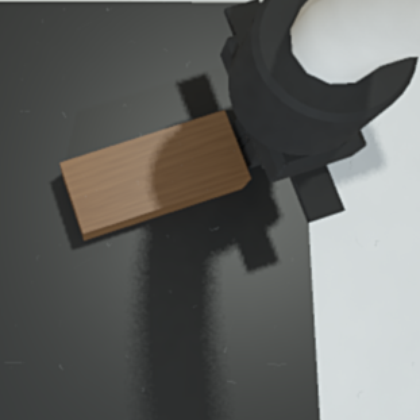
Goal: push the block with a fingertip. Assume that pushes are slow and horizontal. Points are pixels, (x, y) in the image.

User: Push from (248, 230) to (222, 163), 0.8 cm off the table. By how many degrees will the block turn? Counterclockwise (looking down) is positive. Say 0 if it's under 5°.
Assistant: 26
